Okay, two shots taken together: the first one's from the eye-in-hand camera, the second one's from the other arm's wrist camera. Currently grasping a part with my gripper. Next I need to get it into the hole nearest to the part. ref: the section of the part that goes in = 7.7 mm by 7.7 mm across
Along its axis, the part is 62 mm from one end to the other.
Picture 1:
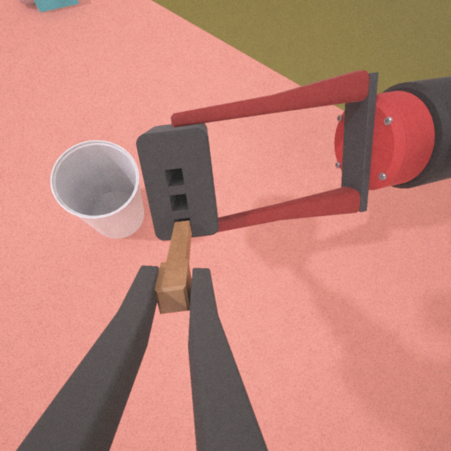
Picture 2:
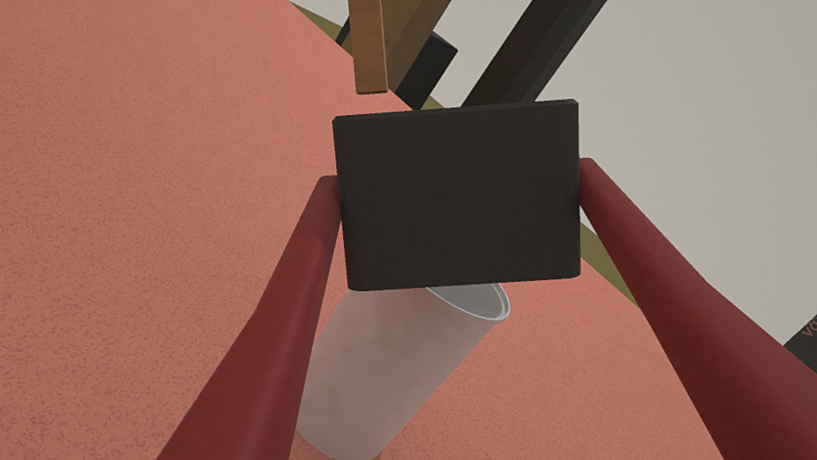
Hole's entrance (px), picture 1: (183, 225)
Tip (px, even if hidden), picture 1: (183, 227)
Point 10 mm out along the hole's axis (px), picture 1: (181, 233)
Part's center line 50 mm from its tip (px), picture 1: (175, 281)
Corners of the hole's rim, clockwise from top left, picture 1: (173, 219), (189, 217), (192, 232), (176, 234)
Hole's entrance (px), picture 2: (370, 113)
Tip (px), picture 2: (372, 93)
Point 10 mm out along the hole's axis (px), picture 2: (367, 73)
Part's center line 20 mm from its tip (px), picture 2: (365, 11)
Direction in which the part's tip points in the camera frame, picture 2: [0.07, 0.98, 0.20]
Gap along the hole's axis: 4.9 mm
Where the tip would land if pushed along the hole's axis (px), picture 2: (374, 113)
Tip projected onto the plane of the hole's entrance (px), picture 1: (184, 224)

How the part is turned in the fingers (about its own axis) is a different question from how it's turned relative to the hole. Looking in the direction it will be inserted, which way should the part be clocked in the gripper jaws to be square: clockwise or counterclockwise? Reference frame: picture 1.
Clockwise

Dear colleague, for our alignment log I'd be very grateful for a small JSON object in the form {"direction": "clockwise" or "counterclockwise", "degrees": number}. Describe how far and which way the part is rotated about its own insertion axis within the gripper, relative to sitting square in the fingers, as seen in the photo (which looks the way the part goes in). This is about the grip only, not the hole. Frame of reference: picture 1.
{"direction": "counterclockwise", "degrees": 11}

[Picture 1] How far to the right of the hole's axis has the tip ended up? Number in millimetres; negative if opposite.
0.4

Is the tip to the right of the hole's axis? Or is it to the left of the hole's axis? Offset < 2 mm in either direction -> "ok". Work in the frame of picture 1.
ok

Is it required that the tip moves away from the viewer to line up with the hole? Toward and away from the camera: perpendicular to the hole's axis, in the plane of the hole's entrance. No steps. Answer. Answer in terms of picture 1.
Yes

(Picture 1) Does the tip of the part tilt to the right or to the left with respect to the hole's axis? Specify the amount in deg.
0 degrees
